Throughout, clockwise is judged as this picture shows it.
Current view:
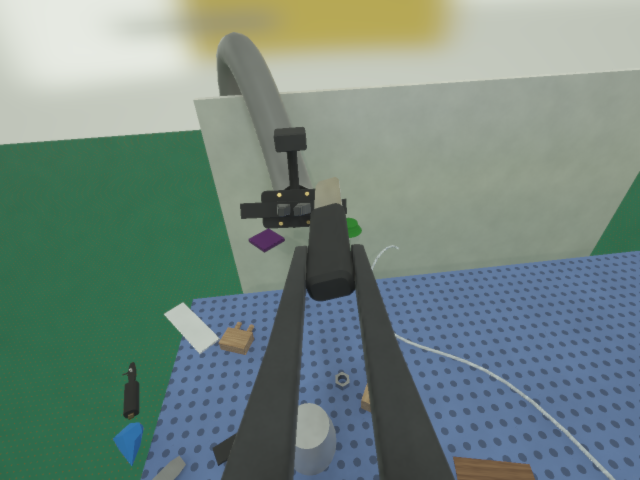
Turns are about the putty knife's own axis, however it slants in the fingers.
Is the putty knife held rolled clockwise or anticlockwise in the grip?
Anticlockwise
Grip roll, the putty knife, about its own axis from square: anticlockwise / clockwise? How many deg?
Anticlockwise, 15.1 deg
